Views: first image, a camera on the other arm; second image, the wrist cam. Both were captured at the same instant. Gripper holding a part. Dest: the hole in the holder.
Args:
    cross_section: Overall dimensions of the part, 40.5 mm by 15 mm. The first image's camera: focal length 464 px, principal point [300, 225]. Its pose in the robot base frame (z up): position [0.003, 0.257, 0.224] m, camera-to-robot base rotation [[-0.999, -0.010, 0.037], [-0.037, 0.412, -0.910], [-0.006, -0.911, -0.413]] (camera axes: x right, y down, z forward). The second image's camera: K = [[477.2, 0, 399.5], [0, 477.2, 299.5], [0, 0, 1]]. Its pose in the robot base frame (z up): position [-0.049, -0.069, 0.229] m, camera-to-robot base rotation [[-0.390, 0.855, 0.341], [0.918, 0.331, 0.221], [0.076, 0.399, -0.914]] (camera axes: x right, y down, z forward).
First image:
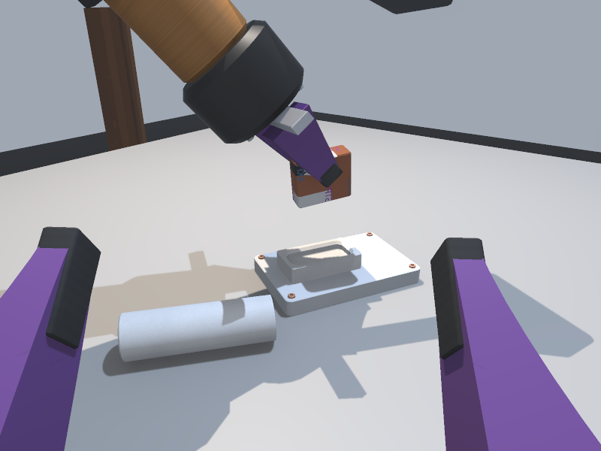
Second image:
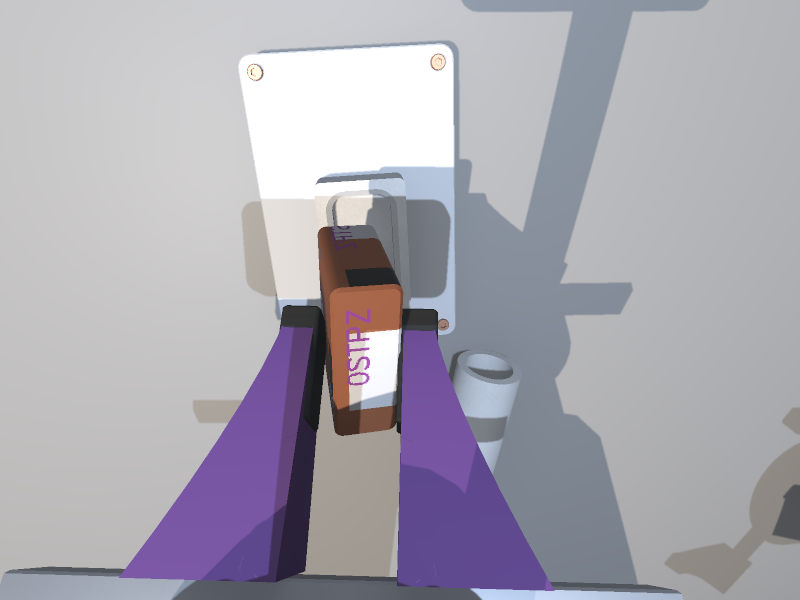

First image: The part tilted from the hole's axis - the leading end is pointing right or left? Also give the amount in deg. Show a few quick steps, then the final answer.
Leading end at [322, 197]
10 mm back along its center line: [321, 185]
If it were straight, that would be at [322, 184]
The difference has a component of 0.8 px left
At about 1.42 px/mm, that's 0.8 / 1.42 = 0.6 mm
Its rear end leans asin(0.6 / 10) = 3° that way, so its leading end points right
Answer: Right, 3°
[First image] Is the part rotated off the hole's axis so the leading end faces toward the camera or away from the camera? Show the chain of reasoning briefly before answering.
Leading end at [322, 197]
10 mm back along its center line: [321, 185]
If it were straight, that would be at [322, 184]
The difference has a component of 0.9 px toward the camera
At about 0.47 px/mm, that's 0.9 / 0.47 = 1.9 mm
Its rear end leans asin(1.9 / 10) = 11° that way, so its leading end points away from the camera
Answer: Away
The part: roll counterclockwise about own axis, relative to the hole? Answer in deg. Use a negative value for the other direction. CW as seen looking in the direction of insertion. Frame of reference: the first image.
-5
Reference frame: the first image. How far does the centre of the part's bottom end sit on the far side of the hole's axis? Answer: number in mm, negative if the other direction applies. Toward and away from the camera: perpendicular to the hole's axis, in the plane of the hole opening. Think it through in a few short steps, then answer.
The first image: leading end at [322, 197], hole at [319, 252]
The second image: leading end at [347, 292], hole at [366, 259]
Let g be the gap along the axis, d the offset away from the first image's camera, and s the offset to the right in the first image
s ≈ 1.7 mm
In the first image it looks 39.2 mm out along the axis: 0.89 g + 0.46 d = 39.2
In the second image it looks -5.5 mm across the axis (right is positive): -0.92 d + 0.4 s = -5.5
Solving: g = 40.6 mm, d = 6.7 mm
Answer: 6.7
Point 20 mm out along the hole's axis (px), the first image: [319, 227]
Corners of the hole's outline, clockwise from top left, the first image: [284, 252], [339, 241], [353, 252], [296, 265]
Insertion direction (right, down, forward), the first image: [0.01, 0.91, 0.41]
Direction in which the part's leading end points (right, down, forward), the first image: [0.07, 0.82, 0.57]
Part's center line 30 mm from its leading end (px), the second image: [364, 357]
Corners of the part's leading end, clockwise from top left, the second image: [320, 228], [372, 226], [370, 347], [325, 351]
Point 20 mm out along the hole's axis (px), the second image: [366, 279]
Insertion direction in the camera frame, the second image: [-0.08, -0.40, 0.91]
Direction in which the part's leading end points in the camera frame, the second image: [-0.22, -0.50, 0.84]
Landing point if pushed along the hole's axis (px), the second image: [350, 248]
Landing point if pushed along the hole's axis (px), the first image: [321, 248]
